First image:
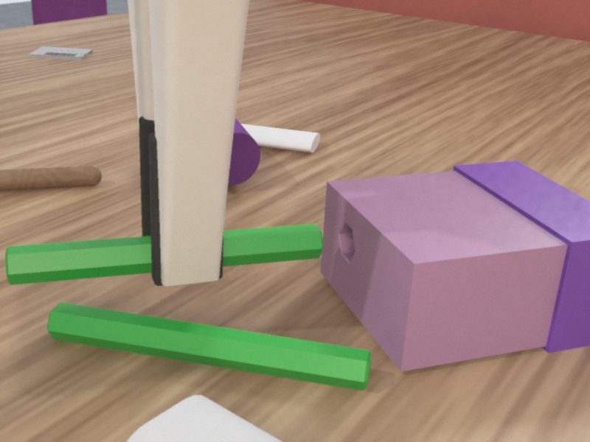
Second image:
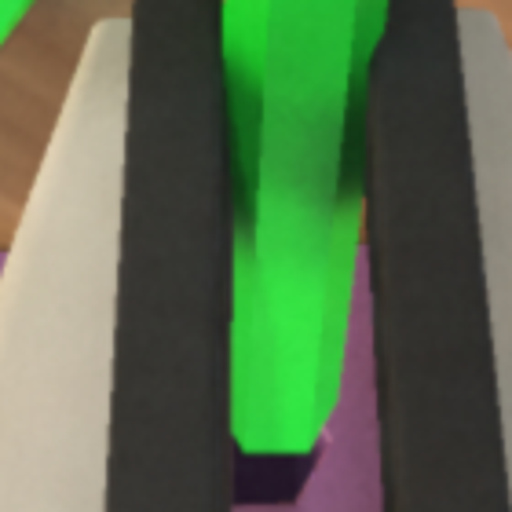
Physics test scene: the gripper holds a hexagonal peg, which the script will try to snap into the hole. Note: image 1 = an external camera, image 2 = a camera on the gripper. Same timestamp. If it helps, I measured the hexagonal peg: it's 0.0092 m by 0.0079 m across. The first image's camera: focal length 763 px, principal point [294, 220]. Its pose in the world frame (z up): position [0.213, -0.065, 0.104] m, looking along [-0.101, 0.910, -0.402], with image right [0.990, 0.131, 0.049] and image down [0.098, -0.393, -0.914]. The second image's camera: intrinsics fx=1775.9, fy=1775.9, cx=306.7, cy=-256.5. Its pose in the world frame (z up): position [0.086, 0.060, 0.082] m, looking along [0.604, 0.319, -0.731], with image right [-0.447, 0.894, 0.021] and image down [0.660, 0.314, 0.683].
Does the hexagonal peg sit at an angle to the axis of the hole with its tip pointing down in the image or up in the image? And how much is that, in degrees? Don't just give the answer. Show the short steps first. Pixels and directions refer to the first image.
Tip at [319, 240]
50 mm back along its center line: [124, 256]
If it were straight, that would be at [126, 261]
The difference has a component of 5.6 px up in the image
At about 4.12 px/mm, that's 5.6 / 4.12 = 1.4 mm
Its back end leans asin(1.4 / 50) = 2° that way, so its tip points down in the image
Answer: Down, 2°
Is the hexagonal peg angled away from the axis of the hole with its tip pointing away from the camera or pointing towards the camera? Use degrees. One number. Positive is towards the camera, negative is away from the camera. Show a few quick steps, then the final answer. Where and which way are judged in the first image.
Tip at [319, 240]
50 mm back along its center line: [124, 256]
If it were straight, that would be at [126, 261]
The difference has a component of 1.2 px away from the camera
At about 0.46 px/mm, that's 1.2 / 0.46 = 2.6 mm
Its back end leans asin(2.6 / 50) = 3° that way, so its tip points towards the camera
Answer: 3
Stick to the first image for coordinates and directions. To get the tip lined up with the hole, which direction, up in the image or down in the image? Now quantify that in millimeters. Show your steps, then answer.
Tip at [319, 240], hole at [346, 242]
Gap along the axis ≈ 7.2 mm
Pushed straight in, it lands at [344, 238]
Its miss has a component of 4.2 px up in the image
Scale that way ≈ 3.77 px/mm
Offset = 4.2 / 3.77 = 1.1 mm
Answer: Down, 1.1 mm
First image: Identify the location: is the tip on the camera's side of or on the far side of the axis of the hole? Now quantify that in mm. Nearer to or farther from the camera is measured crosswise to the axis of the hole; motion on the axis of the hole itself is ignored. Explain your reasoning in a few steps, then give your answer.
The first image: tip at [319, 240], hole at [346, 242]
The second image: tip at [275, 404], hole at [259, 442]
Let g be the gap along the axis, d the offset away from the first image's camera, and s the offset downward in the first image
s ≈ -1.1 mm
In the first image it looks 7.1 mm out along the axis: 0.92 g + 0.39 d = 7.1
In the second image it looks 1.4 mm across the axis (right is positive): 0.92 d - 0.4 s = 1.4
Solving: g = 7.3 mm, d = 1.0 mm
Answer: Far side, 1.0 mm
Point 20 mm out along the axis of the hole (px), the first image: [274, 250]
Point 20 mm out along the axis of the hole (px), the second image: [250, 309]
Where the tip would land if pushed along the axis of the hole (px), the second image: [277, 448]
